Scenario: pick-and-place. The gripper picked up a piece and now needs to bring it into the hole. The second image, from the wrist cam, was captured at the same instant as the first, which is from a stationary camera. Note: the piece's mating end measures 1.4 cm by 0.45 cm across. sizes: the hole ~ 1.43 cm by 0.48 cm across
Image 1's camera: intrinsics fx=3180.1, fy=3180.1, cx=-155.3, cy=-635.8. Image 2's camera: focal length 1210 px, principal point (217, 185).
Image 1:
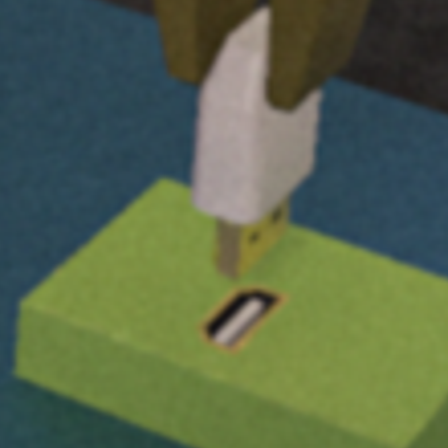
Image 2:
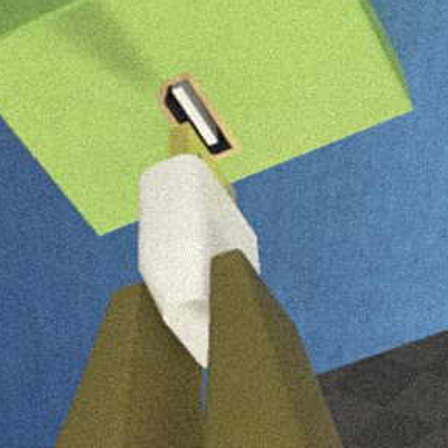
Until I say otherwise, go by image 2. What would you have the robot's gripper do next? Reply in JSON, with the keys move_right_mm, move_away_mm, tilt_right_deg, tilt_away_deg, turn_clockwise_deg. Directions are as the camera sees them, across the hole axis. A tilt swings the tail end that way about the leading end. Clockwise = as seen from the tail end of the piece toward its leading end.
{"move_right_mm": 0.0, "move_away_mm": 0.1, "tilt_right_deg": 0, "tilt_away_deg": 0, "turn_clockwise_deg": 0}
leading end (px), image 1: (245, 252)
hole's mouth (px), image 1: (239, 315)
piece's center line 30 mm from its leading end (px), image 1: (266, 32)
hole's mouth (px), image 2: (195, 120)
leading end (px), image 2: (197, 162)
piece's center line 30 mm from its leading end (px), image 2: (204, 333)
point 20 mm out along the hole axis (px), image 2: (200, 219)
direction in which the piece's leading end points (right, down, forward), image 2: [-0.04, -0.68, 0.74]
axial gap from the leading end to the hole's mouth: 9 mm
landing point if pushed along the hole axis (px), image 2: (195, 119)
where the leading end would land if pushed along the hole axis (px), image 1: (239, 315)
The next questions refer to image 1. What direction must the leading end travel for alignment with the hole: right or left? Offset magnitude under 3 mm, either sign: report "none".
none
